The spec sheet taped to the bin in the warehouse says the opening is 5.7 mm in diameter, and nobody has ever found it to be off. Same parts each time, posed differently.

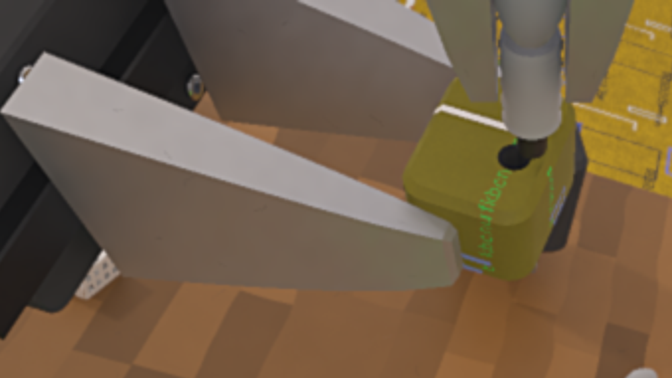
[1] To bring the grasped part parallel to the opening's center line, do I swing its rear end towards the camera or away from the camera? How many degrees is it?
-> 0°
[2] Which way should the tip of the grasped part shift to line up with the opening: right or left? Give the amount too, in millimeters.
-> 3.0 mm left
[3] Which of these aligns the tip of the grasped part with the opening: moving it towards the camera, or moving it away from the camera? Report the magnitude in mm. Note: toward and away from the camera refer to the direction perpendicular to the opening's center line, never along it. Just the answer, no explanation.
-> 0.4 mm away
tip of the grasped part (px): [532, 147]
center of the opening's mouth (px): [514, 157]

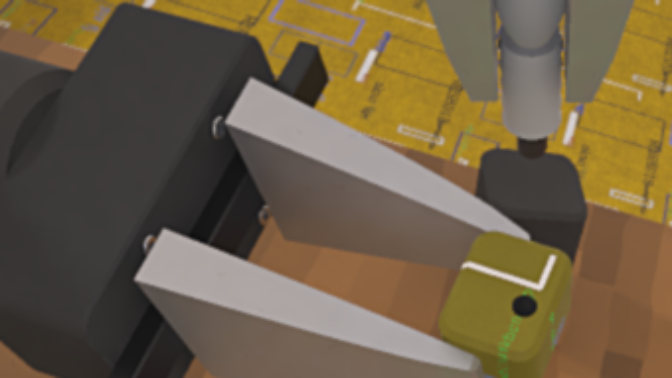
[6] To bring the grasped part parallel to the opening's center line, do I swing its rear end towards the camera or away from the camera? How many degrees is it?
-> 3° towards
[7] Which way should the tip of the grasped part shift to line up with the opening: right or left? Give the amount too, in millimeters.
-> 2.5 mm left
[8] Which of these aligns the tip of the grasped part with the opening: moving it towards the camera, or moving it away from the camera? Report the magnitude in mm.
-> 2.1 mm away
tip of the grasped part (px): [532, 147]
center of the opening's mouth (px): [524, 306]

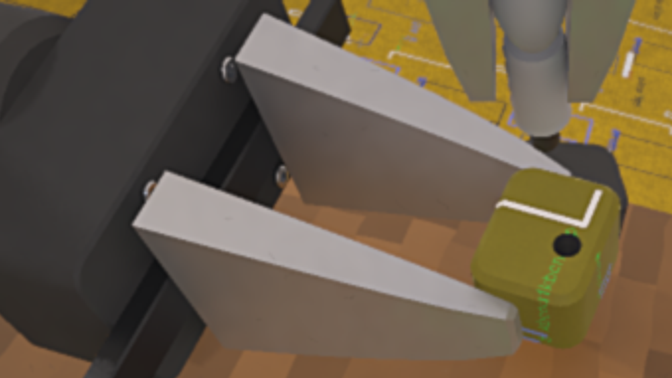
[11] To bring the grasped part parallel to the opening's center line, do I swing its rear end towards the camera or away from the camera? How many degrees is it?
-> 5° away
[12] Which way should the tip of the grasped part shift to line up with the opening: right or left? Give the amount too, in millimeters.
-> 2.9 mm right
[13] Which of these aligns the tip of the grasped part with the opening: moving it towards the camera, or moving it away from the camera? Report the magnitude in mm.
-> 0.4 mm towards
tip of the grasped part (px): [545, 139]
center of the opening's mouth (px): [567, 245]

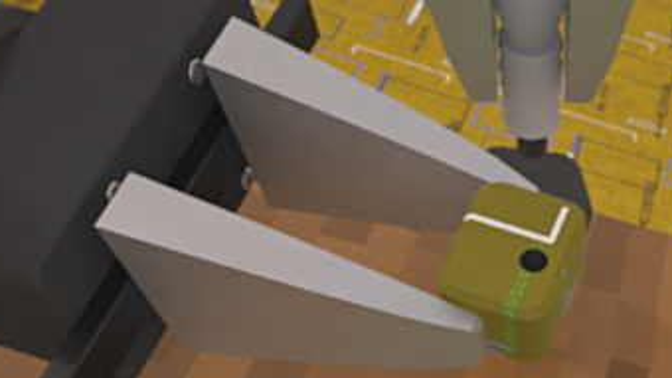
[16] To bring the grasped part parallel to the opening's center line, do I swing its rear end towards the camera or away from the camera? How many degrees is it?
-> 0°
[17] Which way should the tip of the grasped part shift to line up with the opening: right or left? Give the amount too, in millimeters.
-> 0.0 mm
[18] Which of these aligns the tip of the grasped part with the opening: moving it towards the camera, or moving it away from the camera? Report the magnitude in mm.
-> 0.0 mm
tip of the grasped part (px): [532, 147]
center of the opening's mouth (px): [533, 260]

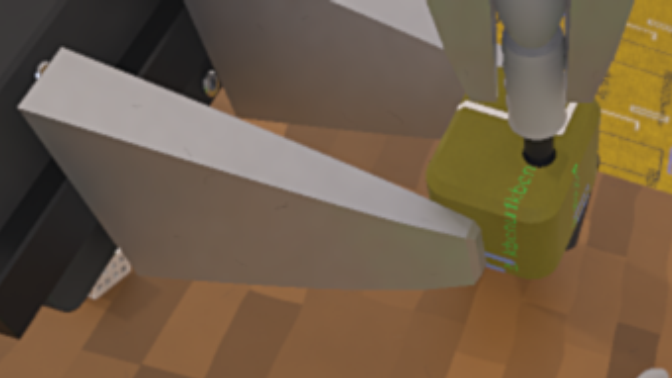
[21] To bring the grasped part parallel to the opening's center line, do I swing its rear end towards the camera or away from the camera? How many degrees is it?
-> 0°
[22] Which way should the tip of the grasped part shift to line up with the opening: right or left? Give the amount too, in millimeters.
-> 0.0 mm
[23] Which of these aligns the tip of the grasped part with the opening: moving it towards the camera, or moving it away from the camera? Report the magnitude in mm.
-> 1.1 mm towards
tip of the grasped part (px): [539, 147]
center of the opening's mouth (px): [539, 154]

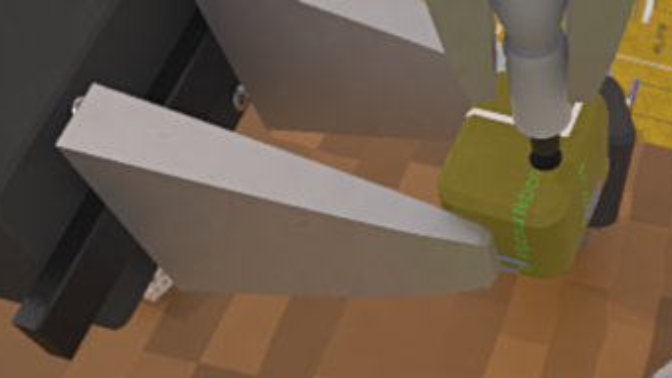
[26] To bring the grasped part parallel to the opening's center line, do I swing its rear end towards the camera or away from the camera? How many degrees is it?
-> 0°
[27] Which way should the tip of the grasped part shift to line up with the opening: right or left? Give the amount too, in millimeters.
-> 0.2 mm left
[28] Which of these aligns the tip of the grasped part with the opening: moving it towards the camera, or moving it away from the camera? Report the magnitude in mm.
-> 0.1 mm away
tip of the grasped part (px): [545, 144]
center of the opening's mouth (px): [545, 157]

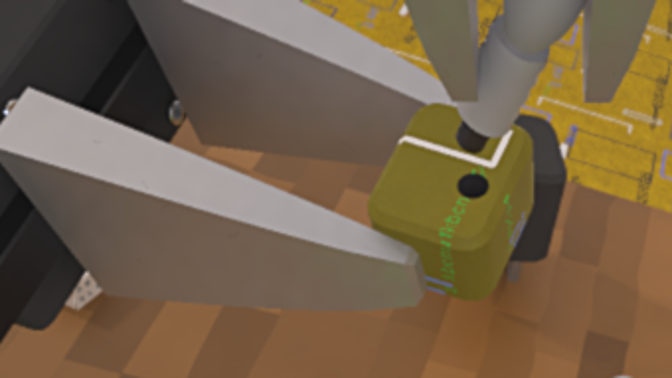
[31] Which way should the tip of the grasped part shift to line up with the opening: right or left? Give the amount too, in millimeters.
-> 0.2 mm left
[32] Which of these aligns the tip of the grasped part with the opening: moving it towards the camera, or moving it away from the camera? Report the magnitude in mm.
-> 2.6 mm away
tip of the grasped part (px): [469, 141]
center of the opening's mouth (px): [473, 185]
